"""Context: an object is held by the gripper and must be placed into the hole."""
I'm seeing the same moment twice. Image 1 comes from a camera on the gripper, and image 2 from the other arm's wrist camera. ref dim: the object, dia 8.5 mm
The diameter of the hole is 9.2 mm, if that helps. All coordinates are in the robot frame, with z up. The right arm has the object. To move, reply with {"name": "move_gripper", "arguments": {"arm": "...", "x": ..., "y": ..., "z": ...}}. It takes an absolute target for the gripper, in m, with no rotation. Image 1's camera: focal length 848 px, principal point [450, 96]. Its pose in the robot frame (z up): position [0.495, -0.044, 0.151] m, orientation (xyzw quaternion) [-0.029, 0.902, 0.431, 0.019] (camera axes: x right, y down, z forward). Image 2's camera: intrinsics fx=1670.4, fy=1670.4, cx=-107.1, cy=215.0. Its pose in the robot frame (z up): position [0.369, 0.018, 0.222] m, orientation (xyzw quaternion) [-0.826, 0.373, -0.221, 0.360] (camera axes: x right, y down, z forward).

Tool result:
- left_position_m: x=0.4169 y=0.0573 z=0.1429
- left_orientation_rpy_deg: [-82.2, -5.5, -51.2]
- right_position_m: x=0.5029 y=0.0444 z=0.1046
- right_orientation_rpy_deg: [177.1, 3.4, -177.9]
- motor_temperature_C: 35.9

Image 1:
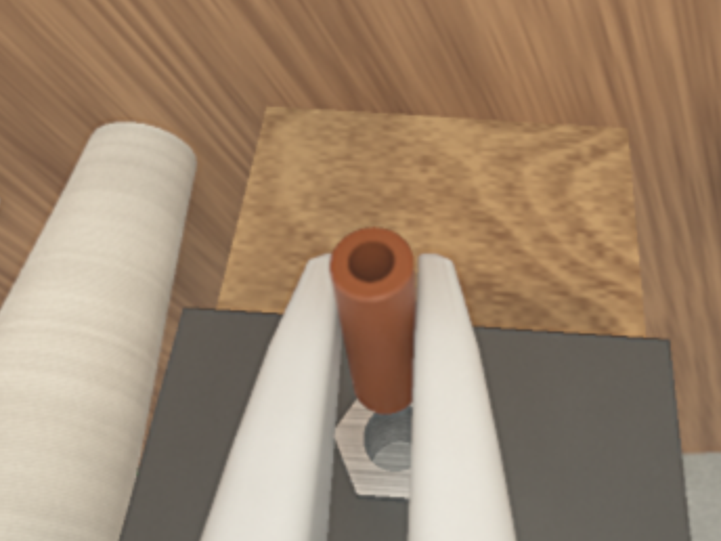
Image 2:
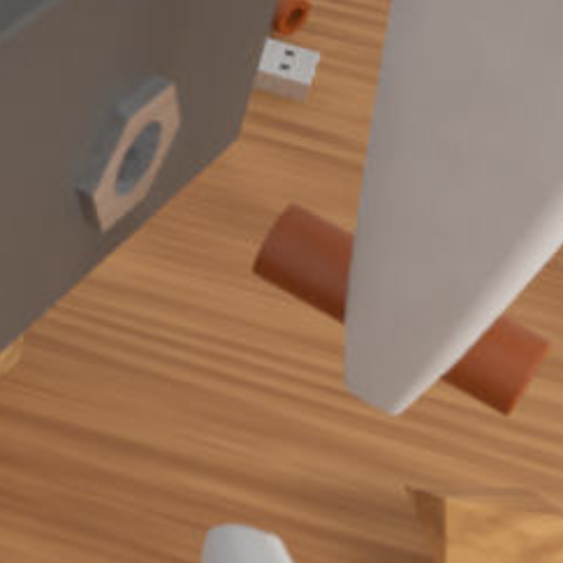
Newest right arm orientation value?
[177.1, 3.4, -177.9]
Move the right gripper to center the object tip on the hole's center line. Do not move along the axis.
{"name": "move_gripper", "arguments": {"arm": "right", "x": 0.5020, "y": 0.0444, "z": 0.1063}}
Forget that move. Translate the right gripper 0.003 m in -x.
{"name": "move_gripper", "arguments": {"arm": "right", "x": 0.4999, "y": 0.0444, "z": 0.1046}}
